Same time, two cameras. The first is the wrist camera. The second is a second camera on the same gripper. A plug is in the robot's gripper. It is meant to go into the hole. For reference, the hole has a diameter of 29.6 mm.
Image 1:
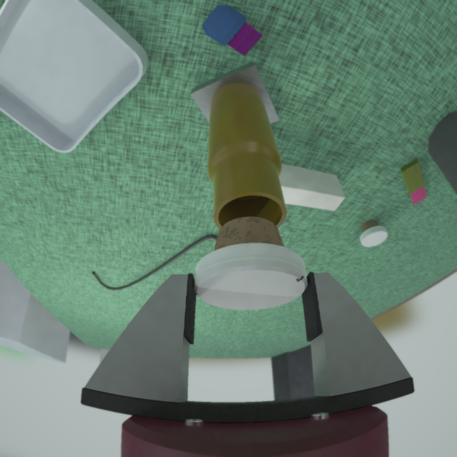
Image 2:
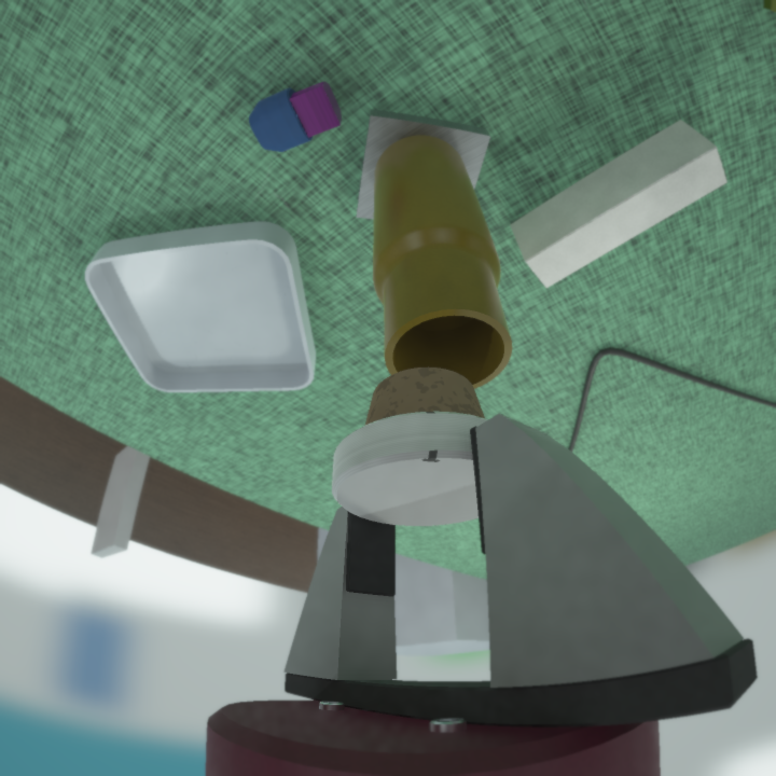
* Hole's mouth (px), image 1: (250, 217)
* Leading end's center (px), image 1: (248, 235)
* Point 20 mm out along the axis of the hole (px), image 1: (254, 255)
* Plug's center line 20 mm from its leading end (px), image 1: (250, 281)
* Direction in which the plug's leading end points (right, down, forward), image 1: [0.00, -0.81, 0.58]
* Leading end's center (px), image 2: (423, 399)
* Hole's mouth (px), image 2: (449, 356)
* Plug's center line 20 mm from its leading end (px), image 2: (427, 477)
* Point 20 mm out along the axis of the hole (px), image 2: (457, 420)
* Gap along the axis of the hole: 15.1 mm
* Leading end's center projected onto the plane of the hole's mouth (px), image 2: (420, 351)
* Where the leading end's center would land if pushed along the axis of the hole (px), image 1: (245, 206)
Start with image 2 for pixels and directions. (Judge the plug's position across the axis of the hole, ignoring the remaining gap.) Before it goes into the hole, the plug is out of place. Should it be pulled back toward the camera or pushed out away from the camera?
Pushed out
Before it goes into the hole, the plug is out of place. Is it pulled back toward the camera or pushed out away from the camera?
Pulled back
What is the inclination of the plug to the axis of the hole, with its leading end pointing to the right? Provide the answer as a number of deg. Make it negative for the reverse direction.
1.2
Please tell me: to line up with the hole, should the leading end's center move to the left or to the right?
Right
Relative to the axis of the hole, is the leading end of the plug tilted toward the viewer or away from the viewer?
Toward
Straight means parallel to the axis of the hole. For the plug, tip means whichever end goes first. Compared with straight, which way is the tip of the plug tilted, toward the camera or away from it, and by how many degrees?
Toward the camera, 1.6°
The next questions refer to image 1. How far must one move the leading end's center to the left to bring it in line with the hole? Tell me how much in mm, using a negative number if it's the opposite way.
-1.7
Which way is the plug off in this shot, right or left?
It's off to the left.
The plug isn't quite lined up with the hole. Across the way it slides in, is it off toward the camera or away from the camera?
toward
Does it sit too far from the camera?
No.
